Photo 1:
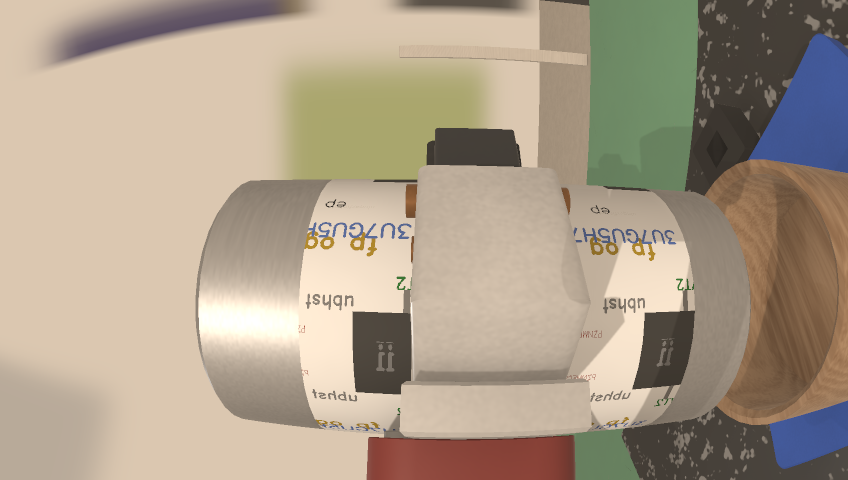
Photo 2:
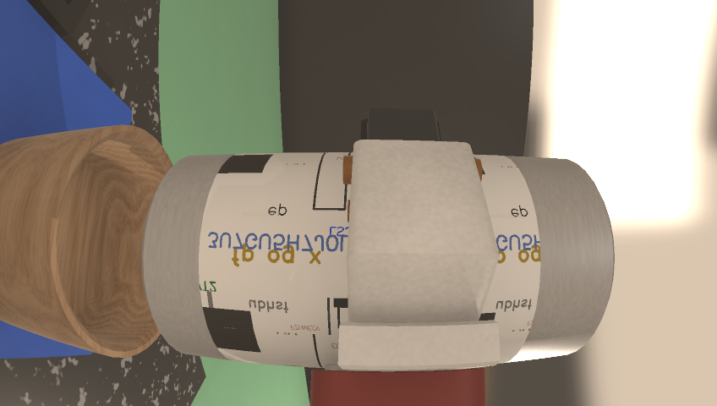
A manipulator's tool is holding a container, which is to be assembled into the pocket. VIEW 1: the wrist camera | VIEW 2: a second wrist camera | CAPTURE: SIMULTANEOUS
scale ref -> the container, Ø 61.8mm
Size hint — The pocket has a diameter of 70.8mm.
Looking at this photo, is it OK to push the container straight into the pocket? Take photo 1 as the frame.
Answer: Yes. It's lined up and straight, so push it straight in.
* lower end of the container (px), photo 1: [684, 305]
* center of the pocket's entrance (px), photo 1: [746, 292]
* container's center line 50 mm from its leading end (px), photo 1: [510, 308]
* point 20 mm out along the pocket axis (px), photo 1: [695, 295]
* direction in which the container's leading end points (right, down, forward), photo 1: [1.00, 0.02, -0.03]
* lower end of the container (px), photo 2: [192, 254]
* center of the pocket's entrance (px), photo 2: [133, 242]
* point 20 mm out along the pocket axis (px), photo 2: [182, 245]
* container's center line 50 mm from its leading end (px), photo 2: [351, 260]
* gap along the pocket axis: 24.5 mm
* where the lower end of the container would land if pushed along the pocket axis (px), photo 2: [132, 250]
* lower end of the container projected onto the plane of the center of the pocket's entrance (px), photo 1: [748, 301]
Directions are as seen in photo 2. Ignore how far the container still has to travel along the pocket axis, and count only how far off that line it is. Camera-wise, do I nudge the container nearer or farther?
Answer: farther
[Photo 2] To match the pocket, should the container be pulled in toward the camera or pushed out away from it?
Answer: Pushed out
